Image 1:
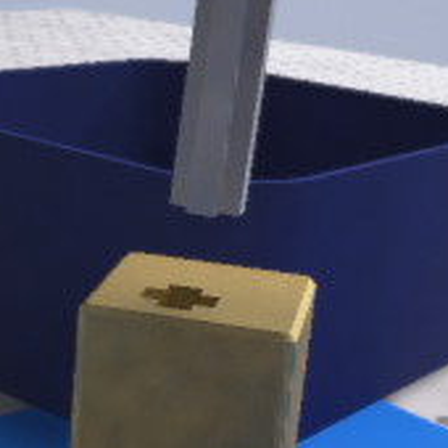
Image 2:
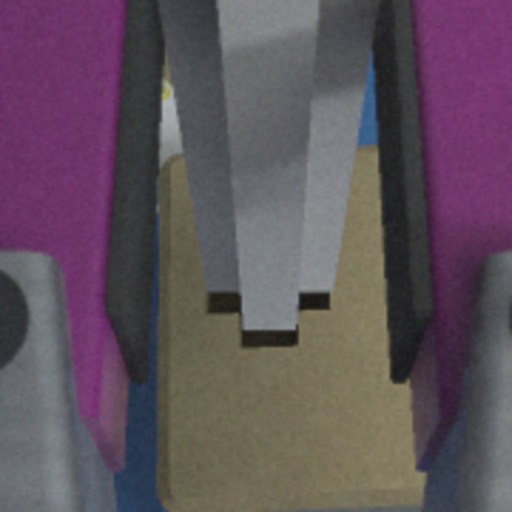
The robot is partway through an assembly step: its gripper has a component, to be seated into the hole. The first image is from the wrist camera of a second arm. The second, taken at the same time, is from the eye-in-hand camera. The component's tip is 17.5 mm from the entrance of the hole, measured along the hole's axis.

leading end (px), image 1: (207, 206)
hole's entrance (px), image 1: (179, 297)
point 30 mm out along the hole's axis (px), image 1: (194, 135)
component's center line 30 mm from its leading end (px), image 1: (231, 37)
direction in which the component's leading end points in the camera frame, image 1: [-0.12, 0.94, 0.33]
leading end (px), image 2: (269, 264)
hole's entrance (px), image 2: (267, 282)
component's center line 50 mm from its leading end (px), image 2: (269, 68)
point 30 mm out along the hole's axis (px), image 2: (266, 187)
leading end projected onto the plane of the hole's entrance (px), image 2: (269, 313)
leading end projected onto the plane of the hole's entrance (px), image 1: (198, 299)

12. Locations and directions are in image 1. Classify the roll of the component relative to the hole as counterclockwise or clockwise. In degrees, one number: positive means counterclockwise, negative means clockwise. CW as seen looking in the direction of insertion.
-2

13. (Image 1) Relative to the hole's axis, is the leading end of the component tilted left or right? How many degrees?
left, 2°

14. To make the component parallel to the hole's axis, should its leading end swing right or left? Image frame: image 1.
right

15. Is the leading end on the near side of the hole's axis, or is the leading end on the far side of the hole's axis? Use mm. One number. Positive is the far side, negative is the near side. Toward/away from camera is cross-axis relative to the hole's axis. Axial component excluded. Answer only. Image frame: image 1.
-0.4

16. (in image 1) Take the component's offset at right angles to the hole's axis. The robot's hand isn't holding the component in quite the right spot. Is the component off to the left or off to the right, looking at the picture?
It's off to the right.
